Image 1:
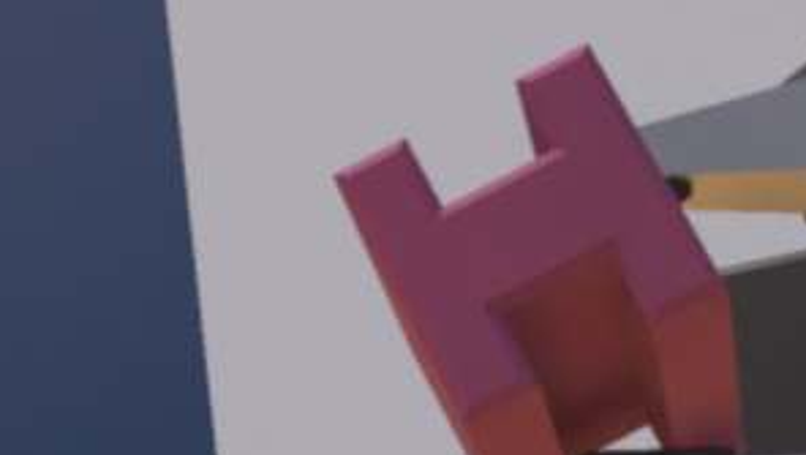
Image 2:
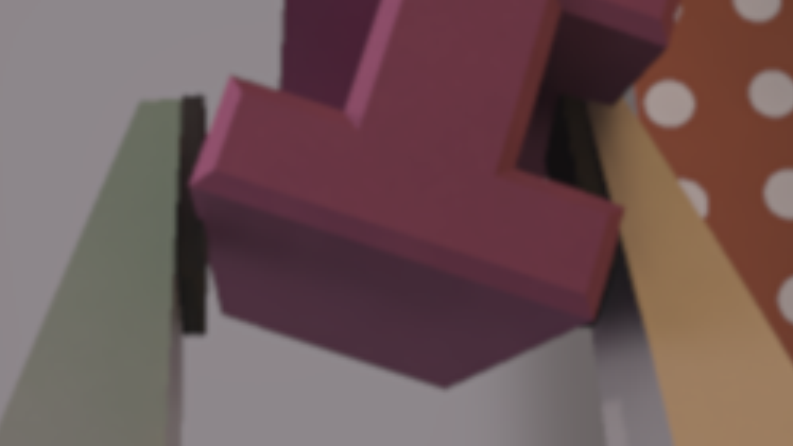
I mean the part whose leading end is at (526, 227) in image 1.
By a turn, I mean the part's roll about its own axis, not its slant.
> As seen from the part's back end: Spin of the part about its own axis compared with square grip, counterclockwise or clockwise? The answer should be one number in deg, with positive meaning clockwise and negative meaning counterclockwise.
19.8

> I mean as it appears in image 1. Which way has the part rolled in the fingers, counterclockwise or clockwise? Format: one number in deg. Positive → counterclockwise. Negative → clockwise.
19.8

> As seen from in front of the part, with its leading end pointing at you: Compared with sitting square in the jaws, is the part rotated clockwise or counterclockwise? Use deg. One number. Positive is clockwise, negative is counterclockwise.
-19.8

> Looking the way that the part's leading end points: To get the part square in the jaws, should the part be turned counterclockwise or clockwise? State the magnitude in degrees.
Counterclockwise, 19.8°
